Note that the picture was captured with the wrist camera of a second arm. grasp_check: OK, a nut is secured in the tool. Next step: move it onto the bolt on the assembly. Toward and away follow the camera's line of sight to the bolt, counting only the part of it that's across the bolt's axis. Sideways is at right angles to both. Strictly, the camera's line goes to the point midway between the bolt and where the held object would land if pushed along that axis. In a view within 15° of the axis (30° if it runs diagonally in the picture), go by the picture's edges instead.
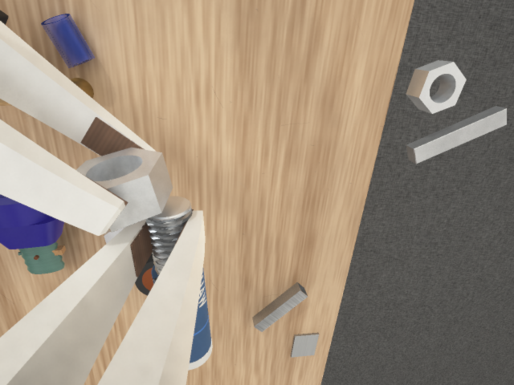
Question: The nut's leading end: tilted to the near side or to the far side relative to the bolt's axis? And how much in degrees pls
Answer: far side, 2°
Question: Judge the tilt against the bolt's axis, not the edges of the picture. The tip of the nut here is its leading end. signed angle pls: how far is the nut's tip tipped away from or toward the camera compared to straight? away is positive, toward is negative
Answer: +2°
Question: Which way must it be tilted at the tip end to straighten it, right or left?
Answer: left
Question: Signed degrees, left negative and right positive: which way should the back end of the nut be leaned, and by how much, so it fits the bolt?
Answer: +8°
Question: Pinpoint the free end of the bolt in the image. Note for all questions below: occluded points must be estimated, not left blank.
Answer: (167, 206)
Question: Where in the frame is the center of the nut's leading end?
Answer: (129, 203)
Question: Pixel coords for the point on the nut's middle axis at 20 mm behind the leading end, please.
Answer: (115, 168)
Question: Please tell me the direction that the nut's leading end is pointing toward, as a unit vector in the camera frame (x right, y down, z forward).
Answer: [0.11, 0.84, 0.53]
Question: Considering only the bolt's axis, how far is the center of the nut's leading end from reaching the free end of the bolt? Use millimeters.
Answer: 3.2 mm
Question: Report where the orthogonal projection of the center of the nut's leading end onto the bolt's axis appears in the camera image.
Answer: (166, 200)
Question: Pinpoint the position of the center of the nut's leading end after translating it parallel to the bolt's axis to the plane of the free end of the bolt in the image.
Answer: (130, 209)
